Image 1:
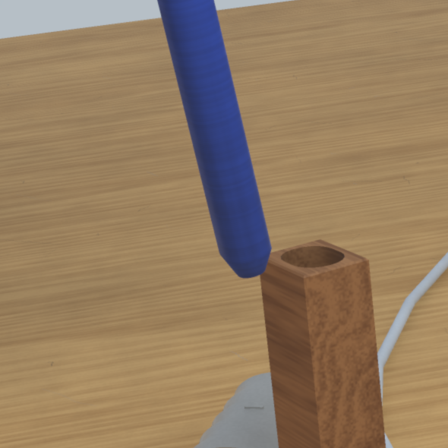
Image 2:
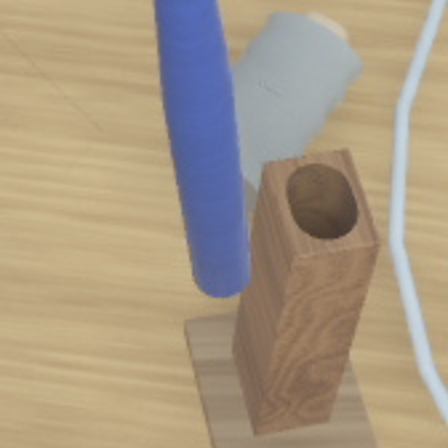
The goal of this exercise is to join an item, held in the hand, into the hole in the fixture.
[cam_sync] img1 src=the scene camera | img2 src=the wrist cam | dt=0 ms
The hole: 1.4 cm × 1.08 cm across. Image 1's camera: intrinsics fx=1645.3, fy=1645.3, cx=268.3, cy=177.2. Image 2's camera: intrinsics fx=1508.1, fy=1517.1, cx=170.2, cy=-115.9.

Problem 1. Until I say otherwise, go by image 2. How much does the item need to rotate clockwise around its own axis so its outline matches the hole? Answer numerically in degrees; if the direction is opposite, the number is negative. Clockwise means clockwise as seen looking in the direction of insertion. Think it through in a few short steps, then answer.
Across its lower end, its midline runs from (205, 272) to (239, 270)
Matched to the hole, that would run from (205, 276) to (239, 267)
So it's rolled about 11° clockwise
Answer: -11
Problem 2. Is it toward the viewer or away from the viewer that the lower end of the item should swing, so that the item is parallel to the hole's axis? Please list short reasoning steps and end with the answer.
Lower end at (222, 271)
50 mm back along its center line: (198, 99)
If it were straight, that would be at (252, 74)
The difference has a component of 32.6 px toward the viewer
At about 6.6 px/mm, that's 32.6 / 6.6 = 4.9 mm
Its top leans asin(4.9 / 50) = 6° that way, so its lower end points away from the viewer
Answer: toward
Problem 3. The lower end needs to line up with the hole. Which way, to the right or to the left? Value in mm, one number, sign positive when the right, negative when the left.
+12.9
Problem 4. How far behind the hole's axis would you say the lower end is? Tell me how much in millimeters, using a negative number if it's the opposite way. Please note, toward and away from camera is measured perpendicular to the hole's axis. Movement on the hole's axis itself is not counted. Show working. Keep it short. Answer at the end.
Image 2: lower end at (222, 271), hole at (321, 200)
Image 1: lower end at (249, 269), hole at (312, 256)
Let g be the gap along the axis, d the offset away from image 2's camera, and s the offset to the right in image 2
s ≈ -12.9 mm
In image 2 it looks -13.8 mm out along the axis: 0.53 g + 0.84 d + 0.04 s = -13.8
In image 1 it looks -1.3 mm out along the axis: 0.95 g + 0.31 d + 0.02 s = -1.3
Solving: g = 5.1 mm, d = -19.0 mm
Answer: -19.0
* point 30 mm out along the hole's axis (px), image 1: (297, 106)
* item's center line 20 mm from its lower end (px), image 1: (225, 169)
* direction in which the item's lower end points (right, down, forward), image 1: [0.21, 0.91, 0.36]
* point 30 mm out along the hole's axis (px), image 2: (347, 91)
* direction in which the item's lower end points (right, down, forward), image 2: [0.09, 0.62, 0.78]
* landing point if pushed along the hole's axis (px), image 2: (220, 288)
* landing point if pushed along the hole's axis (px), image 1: (252, 296)
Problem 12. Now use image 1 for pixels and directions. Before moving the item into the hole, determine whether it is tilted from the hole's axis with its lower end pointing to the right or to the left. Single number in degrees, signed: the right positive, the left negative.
+6
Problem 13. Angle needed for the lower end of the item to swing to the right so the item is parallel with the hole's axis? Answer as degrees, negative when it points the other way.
-6
